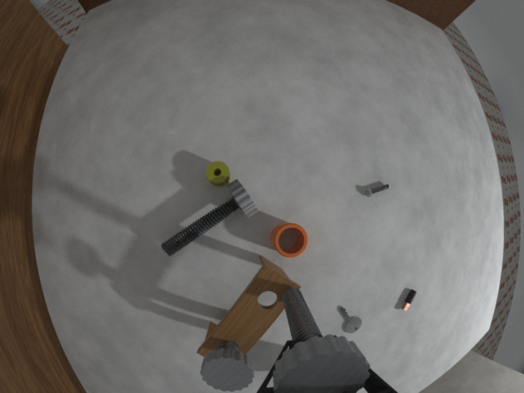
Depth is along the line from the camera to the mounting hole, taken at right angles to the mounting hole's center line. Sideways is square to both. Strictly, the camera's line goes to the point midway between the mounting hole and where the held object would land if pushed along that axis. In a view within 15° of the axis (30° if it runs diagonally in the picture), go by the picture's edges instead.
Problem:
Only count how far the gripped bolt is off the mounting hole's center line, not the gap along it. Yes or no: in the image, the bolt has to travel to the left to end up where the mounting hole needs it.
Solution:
Yes

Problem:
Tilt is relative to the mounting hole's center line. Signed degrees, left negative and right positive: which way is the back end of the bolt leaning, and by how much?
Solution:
-6°
